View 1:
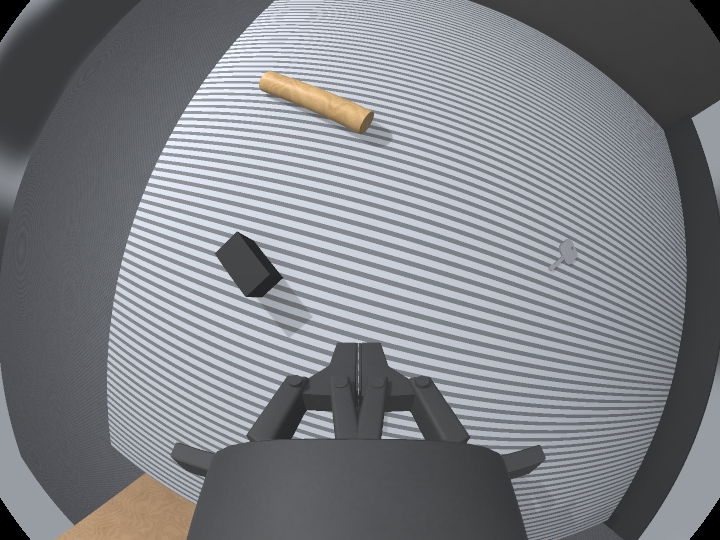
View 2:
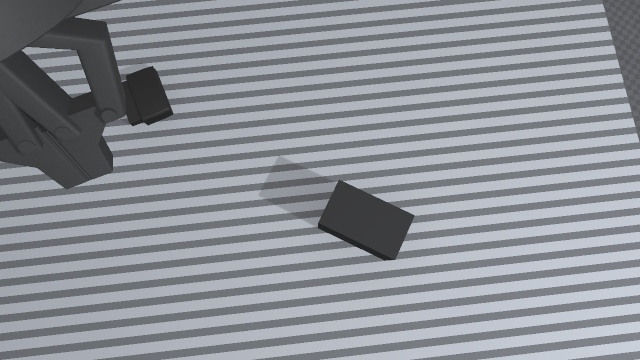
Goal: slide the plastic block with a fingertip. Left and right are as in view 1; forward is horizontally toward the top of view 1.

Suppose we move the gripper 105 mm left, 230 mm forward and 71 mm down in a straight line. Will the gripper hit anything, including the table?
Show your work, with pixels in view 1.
Path of the gripper's tip: [358, 351] to [252, 78]
Height above the table: 145 mm to 74 mm
Nothing is in the way.
Answer: No.
